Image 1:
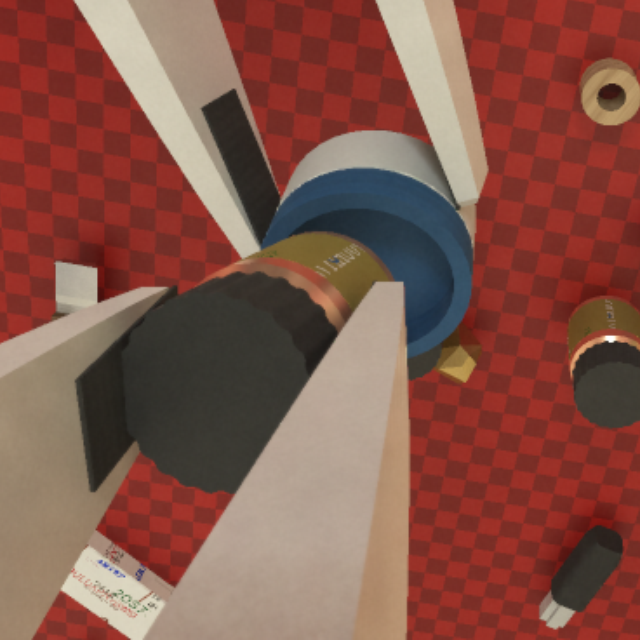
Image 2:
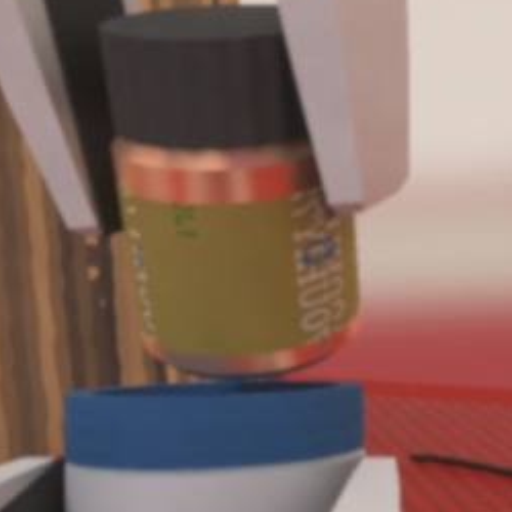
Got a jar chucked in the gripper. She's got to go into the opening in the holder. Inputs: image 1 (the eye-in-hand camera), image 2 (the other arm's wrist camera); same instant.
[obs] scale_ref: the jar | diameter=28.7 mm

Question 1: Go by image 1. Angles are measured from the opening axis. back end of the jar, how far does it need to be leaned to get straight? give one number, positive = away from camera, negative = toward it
+21°

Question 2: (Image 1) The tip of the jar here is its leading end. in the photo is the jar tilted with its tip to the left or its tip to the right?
right

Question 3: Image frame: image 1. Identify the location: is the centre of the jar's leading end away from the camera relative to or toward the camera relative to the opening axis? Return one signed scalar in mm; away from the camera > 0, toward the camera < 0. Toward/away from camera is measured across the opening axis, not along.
2

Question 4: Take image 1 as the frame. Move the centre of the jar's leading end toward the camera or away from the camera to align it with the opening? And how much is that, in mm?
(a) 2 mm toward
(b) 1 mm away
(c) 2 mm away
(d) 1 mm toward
a

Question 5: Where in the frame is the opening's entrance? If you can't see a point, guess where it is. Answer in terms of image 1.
(364, 283)

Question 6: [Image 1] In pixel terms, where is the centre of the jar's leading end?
(327, 308)

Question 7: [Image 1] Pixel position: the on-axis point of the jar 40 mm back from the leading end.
(220, 389)

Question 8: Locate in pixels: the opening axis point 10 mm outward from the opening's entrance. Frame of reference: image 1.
(356, 318)

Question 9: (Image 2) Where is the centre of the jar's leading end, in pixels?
(255, 337)

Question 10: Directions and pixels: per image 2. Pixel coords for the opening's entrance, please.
(218, 388)

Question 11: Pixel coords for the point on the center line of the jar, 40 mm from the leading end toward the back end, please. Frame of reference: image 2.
(221, 34)

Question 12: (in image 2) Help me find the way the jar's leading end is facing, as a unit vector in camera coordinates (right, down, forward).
[0.01, 0.90, 0.43]

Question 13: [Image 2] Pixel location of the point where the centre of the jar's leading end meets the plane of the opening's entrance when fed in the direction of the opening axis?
(256, 387)

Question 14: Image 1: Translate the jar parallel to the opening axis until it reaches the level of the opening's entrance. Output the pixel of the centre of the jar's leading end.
(334, 284)

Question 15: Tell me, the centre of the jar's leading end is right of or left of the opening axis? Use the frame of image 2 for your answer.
Right

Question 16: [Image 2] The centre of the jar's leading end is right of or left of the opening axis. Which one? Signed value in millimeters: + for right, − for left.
5
